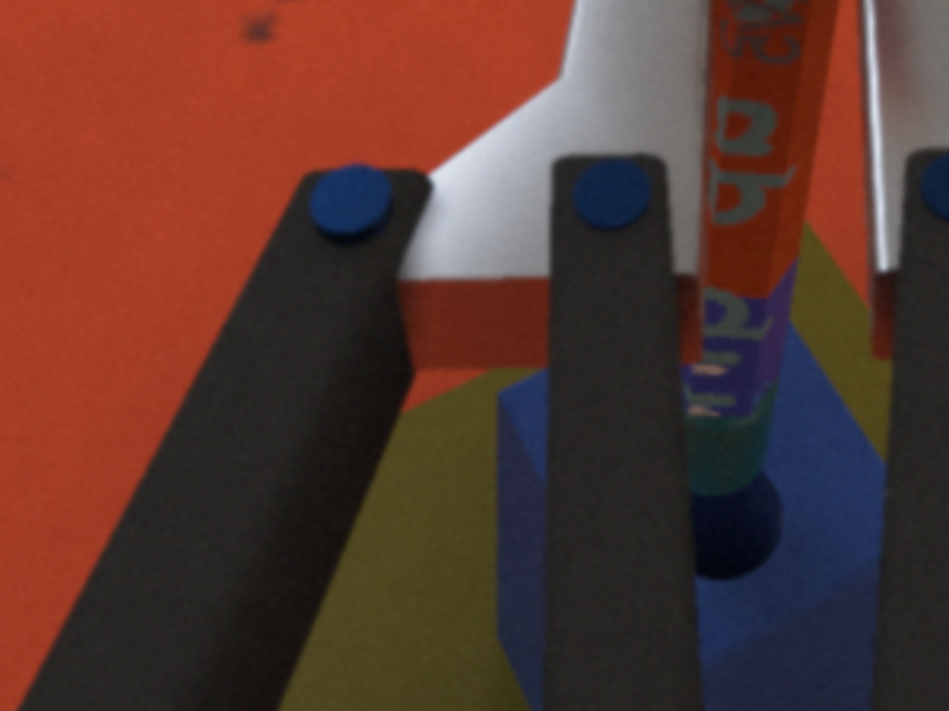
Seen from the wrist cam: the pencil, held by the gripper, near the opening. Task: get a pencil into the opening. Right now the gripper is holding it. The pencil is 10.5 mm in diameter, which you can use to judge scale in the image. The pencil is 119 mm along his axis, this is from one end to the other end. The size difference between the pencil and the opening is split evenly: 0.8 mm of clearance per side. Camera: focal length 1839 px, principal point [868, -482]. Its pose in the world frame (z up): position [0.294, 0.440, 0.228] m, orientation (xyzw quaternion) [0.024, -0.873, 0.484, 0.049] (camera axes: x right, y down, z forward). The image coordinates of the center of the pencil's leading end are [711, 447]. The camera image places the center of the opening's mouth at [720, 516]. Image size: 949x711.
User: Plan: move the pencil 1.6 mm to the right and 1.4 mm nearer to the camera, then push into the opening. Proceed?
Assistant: Yes. It's already straight, so go ahead.

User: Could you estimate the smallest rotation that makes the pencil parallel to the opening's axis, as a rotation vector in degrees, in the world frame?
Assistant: [-2, 1, 0]

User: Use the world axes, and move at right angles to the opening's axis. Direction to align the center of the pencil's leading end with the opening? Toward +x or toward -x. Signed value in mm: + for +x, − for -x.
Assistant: -1.6

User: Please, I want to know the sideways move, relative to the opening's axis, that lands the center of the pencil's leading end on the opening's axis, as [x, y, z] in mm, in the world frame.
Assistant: [-1.6, 1.5, 0.0]

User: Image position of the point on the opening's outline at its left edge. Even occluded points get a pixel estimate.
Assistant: [658, 510]

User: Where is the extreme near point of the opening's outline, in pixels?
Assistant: [713, 580]

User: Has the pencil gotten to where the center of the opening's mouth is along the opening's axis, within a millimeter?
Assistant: No

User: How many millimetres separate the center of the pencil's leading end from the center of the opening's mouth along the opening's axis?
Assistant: 8.8 mm

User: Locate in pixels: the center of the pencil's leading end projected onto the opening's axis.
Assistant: [727, 464]

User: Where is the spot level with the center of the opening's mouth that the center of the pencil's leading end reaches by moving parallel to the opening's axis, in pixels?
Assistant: [705, 500]
